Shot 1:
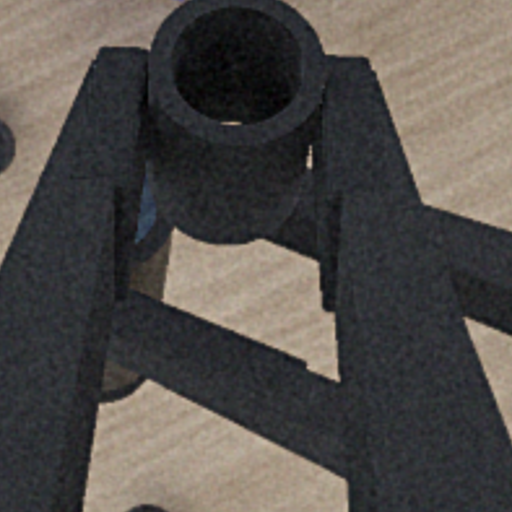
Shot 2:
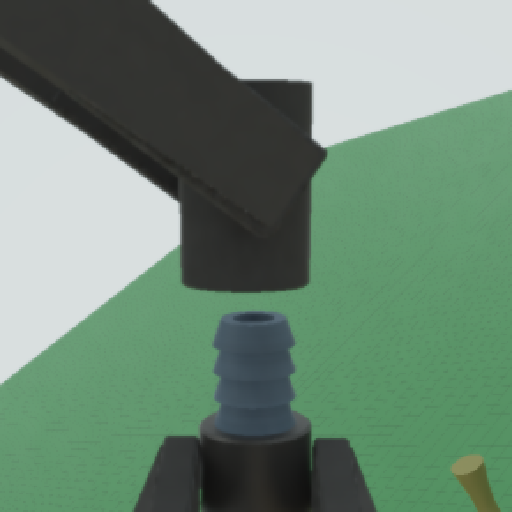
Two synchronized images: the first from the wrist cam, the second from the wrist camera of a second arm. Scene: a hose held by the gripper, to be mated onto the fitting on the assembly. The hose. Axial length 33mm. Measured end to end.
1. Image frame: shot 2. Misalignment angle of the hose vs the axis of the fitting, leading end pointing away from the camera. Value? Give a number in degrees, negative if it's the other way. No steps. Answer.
-3

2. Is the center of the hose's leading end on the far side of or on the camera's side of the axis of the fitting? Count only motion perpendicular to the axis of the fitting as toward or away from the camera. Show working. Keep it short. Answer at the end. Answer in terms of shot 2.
Shot 2: leading end at (245, 283), fitting at (253, 317)
Shot 1: leading end at (224, 173), fitting at (110, 152)
Let g be the gap along the axis, d the offset away from shot 2's camera, and s the offset to the right in shot 2
s ≈ -1.4 mm
In shot 2 it looks 5.9 mm out along the axis: 0.98 g + 0.22 d = 5.9
In shot 1 it looks 16.6 mm across the axis (right is positive): -0.95 d + 0.31 s = 16.6
Solving: g = 10.0 mm, d = -17.9 mm
=> camera's side

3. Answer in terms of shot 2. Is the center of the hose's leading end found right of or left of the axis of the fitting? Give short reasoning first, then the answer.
Leading end at (245, 283), fitting at (253, 317)
Gap along the axis ≈ 10.1 mm
Pushed straight on, it lands at (246, 340)
Its miss has a component of 7.5 px left
Scale that way ≈ 5.42 px/mm
Offset = 7.5 / 5.42 = 1.4 mm
=> left
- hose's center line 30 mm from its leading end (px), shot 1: (236, 75)
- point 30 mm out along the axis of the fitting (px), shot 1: (113, 64)
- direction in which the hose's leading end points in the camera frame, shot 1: [0.00, 0.53, 0.85]
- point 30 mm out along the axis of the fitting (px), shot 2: (250, 157)
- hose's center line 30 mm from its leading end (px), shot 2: (245, 100)
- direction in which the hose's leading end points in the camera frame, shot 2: [0.00, 0.96, 0.28]
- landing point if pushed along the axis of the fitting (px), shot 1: (218, 199)

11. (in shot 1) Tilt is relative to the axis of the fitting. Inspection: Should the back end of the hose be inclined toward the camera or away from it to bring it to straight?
The back end should be inclined 2° toward the camera.

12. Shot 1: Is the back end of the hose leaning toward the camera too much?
No
